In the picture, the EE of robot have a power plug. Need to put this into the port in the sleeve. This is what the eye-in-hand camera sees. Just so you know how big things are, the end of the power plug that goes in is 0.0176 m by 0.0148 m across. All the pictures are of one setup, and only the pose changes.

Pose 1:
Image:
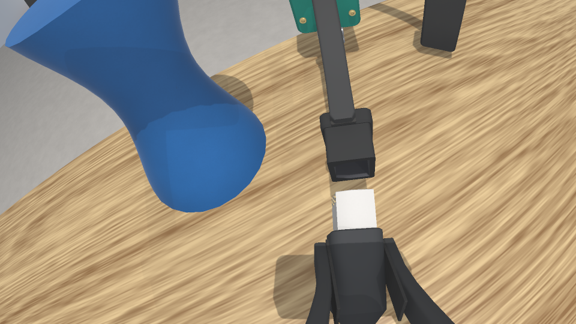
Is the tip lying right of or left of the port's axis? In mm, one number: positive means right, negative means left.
-2
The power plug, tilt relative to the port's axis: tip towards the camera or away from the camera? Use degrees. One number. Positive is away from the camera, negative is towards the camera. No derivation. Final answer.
-5
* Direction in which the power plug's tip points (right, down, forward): [-0.02, -0.94, 0.33]

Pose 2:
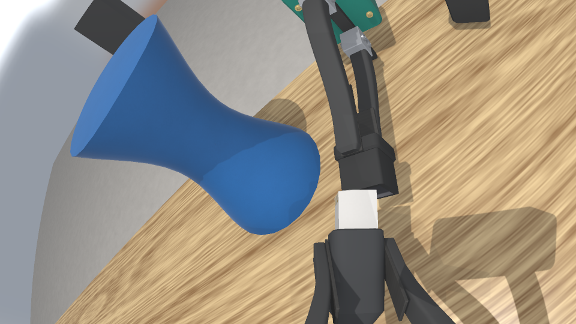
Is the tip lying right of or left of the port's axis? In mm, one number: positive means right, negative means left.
-8
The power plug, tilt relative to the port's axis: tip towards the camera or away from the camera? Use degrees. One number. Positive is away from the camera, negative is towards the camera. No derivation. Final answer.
-2
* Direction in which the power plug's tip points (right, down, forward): [0.02, -0.94, 0.33]

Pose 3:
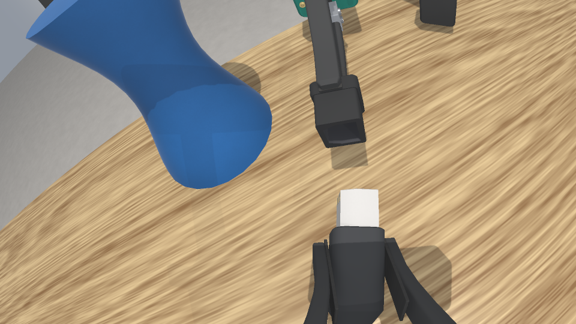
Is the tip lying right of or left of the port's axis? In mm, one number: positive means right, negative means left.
3
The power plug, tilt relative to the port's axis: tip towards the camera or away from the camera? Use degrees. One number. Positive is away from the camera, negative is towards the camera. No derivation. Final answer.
0
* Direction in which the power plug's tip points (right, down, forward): [0.07, -0.92, 0.39]

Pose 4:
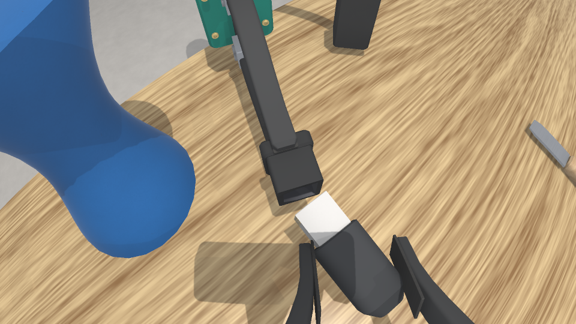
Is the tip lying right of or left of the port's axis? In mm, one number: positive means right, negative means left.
2
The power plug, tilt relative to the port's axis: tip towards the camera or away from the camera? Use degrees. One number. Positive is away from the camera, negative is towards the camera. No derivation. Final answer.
-7
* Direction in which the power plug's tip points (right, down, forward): [-0.61, -0.76, 0.23]

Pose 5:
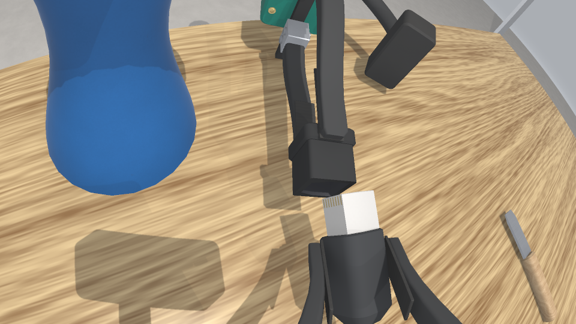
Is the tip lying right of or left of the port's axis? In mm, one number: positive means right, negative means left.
9
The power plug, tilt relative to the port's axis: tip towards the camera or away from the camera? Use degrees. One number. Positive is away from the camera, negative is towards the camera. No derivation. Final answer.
-13
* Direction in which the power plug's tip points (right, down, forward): [-0.13, -0.97, 0.20]

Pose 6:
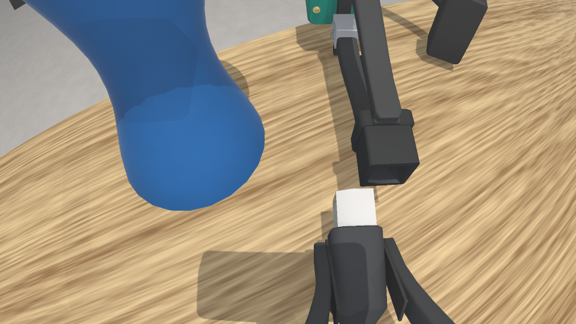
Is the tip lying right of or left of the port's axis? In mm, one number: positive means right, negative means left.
-16
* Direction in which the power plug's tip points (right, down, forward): [0.00, -0.91, 0.42]

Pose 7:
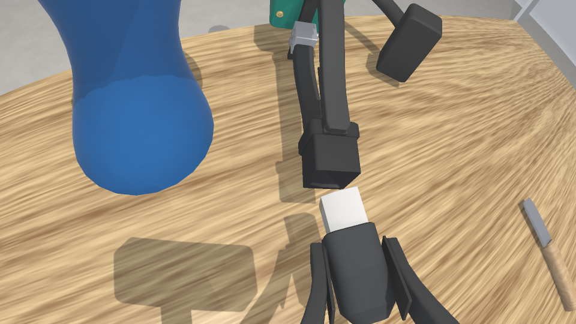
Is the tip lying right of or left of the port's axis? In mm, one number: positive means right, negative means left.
2
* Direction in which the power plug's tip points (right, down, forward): [-0.22, -0.88, 0.41]

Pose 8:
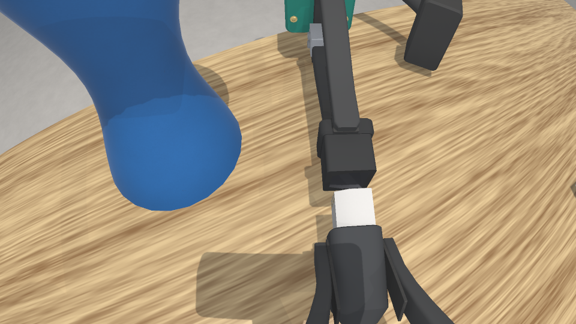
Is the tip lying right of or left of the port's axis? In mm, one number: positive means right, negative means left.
0
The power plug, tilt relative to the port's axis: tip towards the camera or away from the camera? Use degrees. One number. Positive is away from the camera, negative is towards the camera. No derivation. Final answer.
0
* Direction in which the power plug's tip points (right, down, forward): [-0.03, -0.91, 0.42]
